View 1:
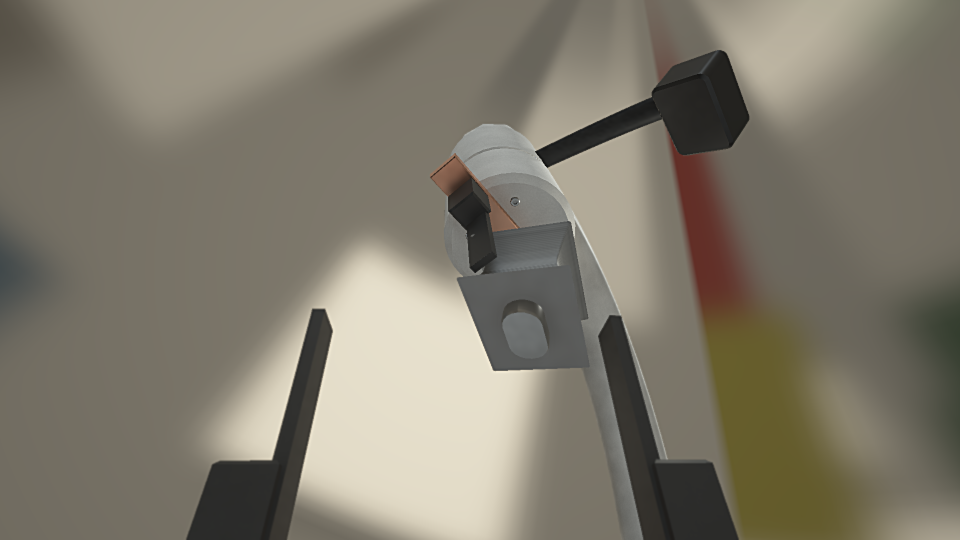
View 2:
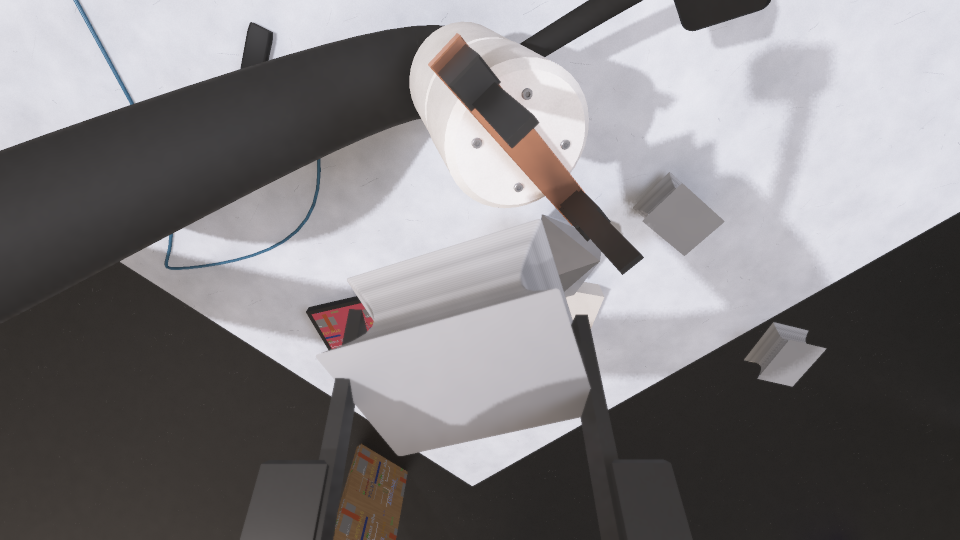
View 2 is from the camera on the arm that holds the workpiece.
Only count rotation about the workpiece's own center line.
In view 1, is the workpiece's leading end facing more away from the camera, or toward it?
Toward
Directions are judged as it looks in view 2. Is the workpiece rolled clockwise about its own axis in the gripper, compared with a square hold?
No
